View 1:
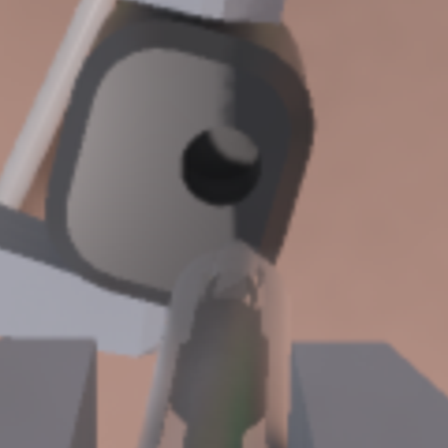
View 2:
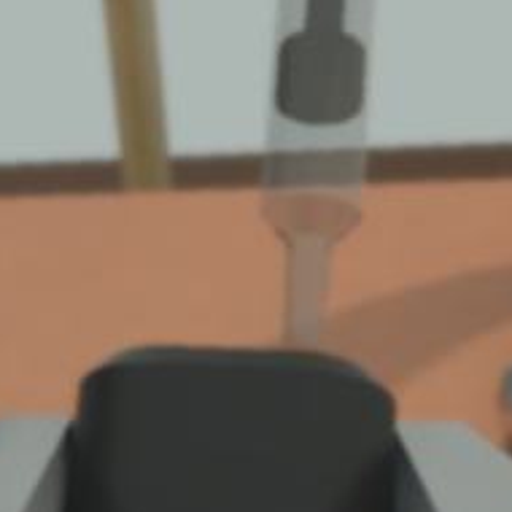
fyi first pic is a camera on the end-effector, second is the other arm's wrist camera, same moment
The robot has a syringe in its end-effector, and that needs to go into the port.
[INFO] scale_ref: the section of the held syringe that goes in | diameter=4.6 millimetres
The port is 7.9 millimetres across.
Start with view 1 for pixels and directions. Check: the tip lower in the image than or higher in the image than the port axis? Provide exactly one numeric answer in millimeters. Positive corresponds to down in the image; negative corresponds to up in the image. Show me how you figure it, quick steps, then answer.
Tip at (236, 259), port at (220, 167)
Gap along the axis ≈ 6.3 mm
Pushed straight in, it lands at (235, 241)
Its miss has a component of 74.5 px down in the image
Scale that way ≈ 9.96 px/mm
Offset = 74.5 / 9.96 = 7.5 mm
=> 7.5
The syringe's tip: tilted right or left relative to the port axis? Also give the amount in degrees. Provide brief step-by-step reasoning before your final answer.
Tip at (236, 259)
30 mm back along its center line: (222, 365)
If it were straight, that would be at (236, 365)
The difference has a component of 14.0 px left
At about 12.87 px/mm, that's 14.0 / 12.87 = 1.1 mm
Its tail end leans asin(1.1 / 30) = 2° that way, so its tip points right
=> Right, 2 degrees
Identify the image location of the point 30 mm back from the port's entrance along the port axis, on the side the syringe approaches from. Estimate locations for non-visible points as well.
(218, 250)
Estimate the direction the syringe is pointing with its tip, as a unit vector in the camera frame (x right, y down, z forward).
[0.08, -0.29, 0.95]
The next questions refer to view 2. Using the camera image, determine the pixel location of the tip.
(301, 350)
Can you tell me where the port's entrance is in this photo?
(223, 397)
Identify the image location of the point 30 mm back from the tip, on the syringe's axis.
(320, 78)
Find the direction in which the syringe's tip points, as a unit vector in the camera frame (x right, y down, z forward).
[-0.09, 0.96, -0.27]
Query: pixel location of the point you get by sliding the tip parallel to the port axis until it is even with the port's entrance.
(297, 411)
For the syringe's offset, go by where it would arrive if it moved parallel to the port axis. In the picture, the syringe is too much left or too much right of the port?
Too much right
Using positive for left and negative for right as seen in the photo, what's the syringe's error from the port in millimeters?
-7.1 mm
